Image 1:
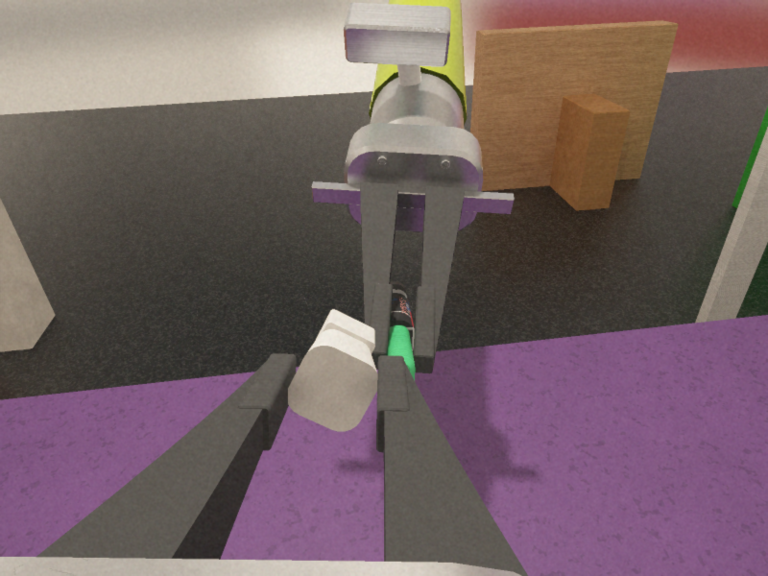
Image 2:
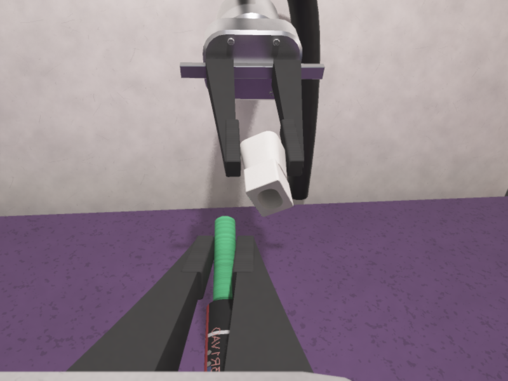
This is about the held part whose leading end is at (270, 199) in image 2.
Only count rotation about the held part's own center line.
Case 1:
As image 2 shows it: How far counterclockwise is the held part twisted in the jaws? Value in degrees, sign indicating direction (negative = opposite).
27
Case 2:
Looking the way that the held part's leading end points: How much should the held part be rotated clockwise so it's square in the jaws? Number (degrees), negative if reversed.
-27
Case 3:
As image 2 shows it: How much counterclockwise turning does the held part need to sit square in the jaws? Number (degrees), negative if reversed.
-27
